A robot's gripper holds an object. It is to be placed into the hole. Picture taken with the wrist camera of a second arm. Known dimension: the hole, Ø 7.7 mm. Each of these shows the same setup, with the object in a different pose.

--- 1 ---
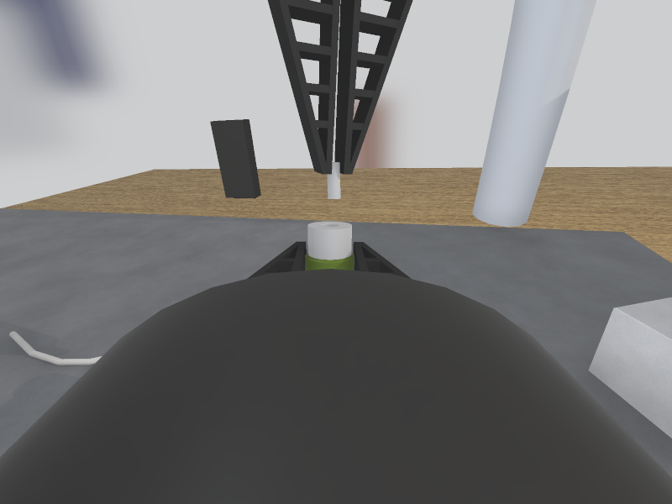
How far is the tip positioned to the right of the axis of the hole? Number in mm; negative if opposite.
2.2

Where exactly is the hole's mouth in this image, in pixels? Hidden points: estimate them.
(329, 225)

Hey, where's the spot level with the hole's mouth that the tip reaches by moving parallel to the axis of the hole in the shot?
(334, 216)

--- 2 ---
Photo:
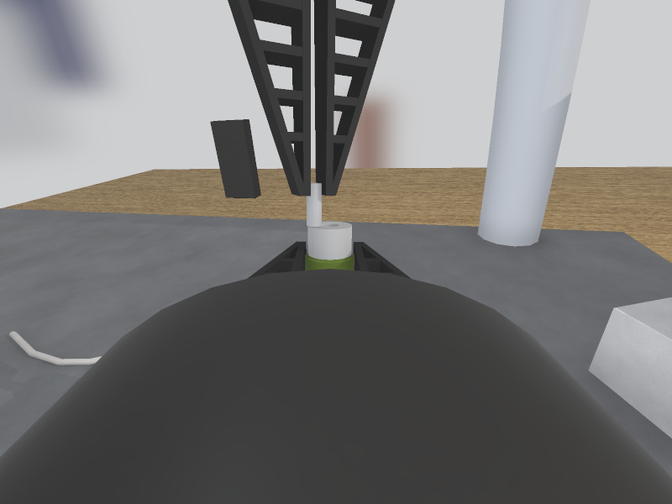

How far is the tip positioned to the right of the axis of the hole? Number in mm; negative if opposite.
-7.2

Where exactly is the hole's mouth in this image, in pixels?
(329, 225)

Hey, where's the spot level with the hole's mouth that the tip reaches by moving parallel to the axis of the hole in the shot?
(314, 225)

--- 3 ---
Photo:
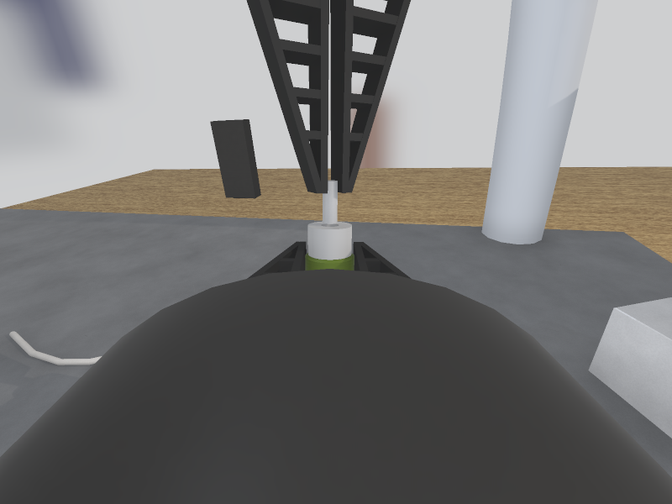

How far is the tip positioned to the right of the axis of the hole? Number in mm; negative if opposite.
0.0

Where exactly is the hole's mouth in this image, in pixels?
(329, 225)

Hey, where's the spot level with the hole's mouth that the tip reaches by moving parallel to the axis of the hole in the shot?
(329, 225)

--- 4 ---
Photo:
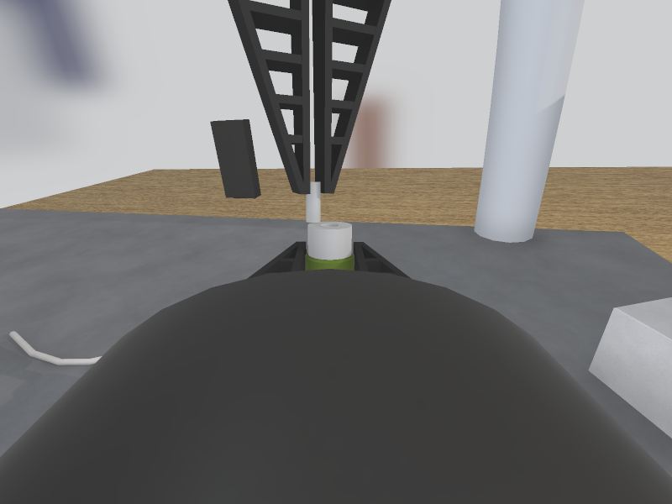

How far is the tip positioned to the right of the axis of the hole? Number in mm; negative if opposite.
-7.8

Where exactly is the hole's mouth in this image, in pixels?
(329, 225)

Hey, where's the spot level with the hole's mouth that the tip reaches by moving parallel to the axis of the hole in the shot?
(313, 222)

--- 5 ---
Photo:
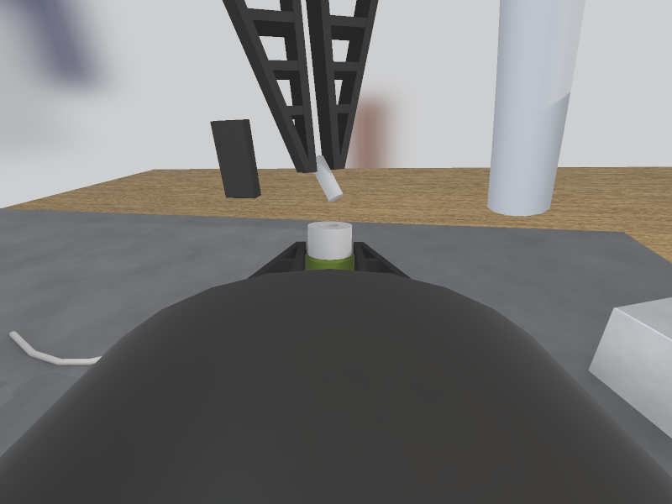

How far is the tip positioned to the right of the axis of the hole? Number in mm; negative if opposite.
2.7

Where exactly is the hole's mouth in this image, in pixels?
(329, 225)

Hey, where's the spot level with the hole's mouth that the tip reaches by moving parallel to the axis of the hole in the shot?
(335, 227)

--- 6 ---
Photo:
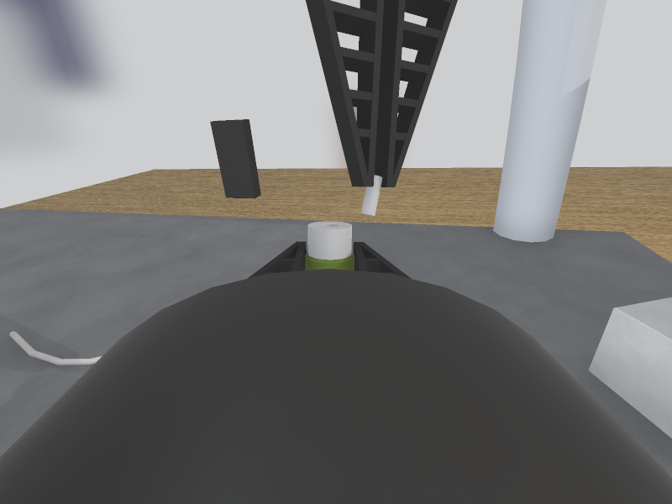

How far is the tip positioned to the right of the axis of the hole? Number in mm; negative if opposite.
18.0

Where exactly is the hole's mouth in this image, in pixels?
(329, 225)

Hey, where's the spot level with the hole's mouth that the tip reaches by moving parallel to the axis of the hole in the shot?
(367, 221)
